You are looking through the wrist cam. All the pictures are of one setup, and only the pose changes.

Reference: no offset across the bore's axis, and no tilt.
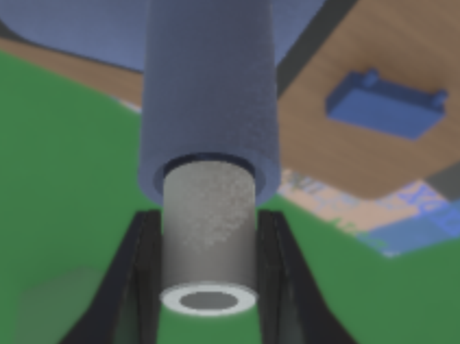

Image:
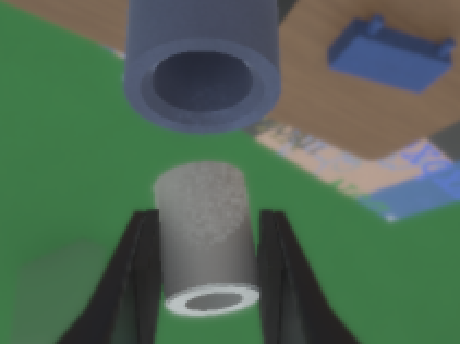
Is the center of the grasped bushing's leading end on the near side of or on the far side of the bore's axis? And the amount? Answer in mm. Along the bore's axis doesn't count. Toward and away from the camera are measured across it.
14.3 mm to the far side
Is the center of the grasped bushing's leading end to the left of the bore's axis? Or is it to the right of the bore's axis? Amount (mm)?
0.4 mm left
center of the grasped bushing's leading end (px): (199, 184)
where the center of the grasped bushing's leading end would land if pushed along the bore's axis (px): (199, 136)

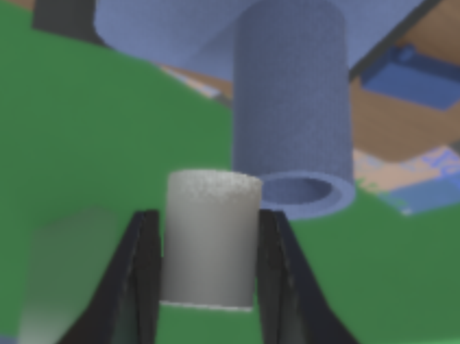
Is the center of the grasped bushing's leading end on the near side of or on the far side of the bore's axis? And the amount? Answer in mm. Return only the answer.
23.8 mm to the near side
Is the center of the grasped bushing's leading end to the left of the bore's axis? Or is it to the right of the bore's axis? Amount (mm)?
15.2 mm left
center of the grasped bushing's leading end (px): (215, 179)
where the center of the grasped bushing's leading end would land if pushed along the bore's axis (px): (216, 147)

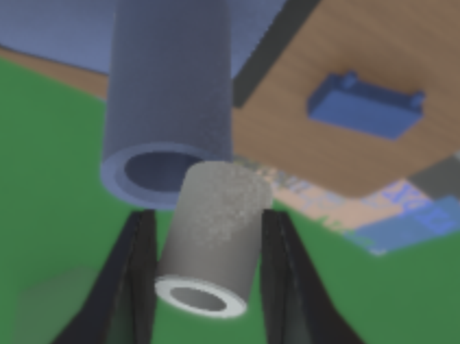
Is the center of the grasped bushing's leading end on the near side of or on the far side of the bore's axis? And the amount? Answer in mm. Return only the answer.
8.2 mm to the near side
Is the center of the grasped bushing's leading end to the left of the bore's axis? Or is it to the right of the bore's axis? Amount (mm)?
12.2 mm right
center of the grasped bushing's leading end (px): (229, 187)
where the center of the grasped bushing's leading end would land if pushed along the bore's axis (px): (229, 158)

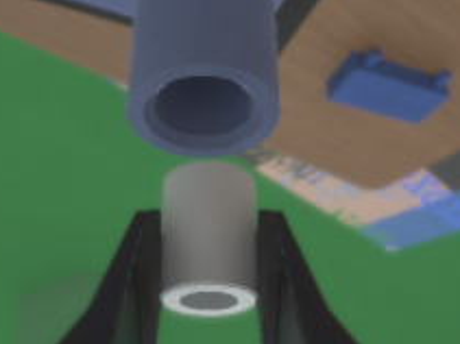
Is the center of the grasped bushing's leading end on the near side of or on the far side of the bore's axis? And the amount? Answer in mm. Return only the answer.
11.0 mm to the far side
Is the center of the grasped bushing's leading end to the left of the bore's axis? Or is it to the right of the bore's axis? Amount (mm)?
1.1 mm right
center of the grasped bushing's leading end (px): (209, 185)
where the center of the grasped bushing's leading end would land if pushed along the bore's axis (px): (209, 151)

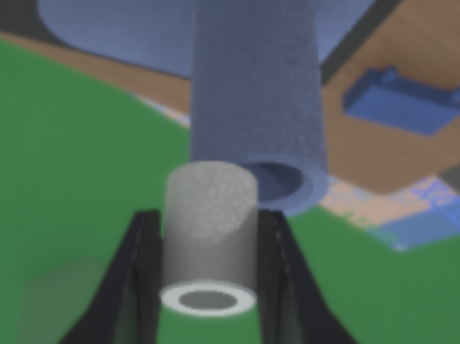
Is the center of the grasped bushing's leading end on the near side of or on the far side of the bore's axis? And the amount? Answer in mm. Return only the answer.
3.2 mm to the near side
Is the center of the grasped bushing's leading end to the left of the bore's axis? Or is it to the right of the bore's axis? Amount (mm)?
8.8 mm left
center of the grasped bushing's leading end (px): (212, 185)
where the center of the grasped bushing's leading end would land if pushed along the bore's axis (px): (212, 183)

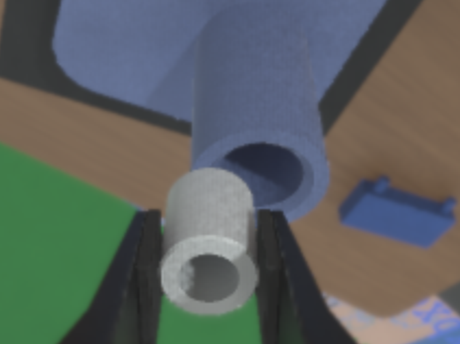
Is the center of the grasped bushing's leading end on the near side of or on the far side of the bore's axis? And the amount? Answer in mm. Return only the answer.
3.4 mm to the far side
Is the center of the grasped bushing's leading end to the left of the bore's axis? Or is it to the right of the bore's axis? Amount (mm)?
9.8 mm left
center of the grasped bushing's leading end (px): (209, 206)
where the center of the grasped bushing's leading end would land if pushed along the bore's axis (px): (209, 197)

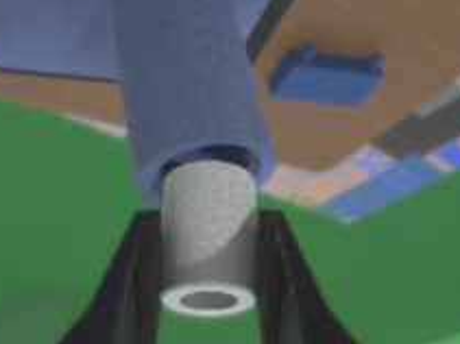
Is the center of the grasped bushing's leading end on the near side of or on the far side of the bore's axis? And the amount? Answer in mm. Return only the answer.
0.2 mm to the near side
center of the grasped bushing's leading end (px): (209, 185)
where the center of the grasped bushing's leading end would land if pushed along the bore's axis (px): (207, 176)
